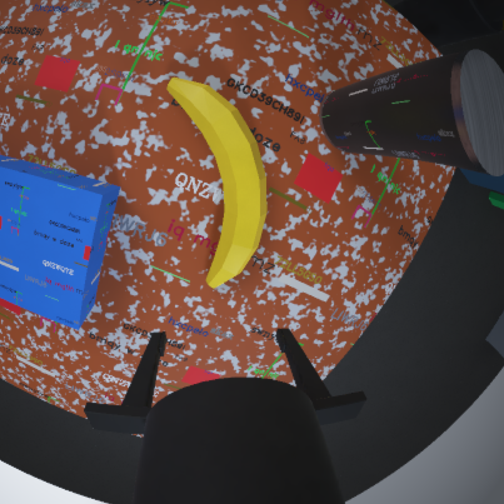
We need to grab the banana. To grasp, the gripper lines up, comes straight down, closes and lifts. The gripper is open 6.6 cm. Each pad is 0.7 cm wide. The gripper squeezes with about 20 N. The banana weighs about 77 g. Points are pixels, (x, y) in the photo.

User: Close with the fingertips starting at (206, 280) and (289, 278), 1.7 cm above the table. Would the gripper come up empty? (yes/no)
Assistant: yes
